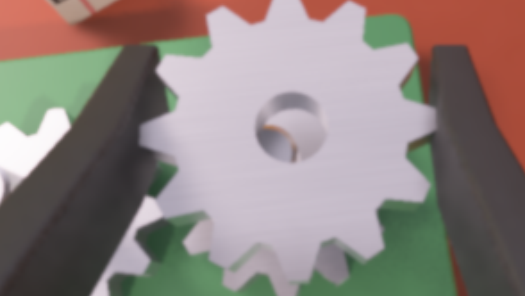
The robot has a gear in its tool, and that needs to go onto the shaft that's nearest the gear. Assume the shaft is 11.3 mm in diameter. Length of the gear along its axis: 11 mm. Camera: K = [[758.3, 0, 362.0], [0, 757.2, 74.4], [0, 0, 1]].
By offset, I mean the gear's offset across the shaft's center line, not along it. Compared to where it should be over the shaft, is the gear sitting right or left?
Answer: right

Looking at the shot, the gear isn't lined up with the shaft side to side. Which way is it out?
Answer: Right

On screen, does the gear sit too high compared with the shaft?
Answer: Yes
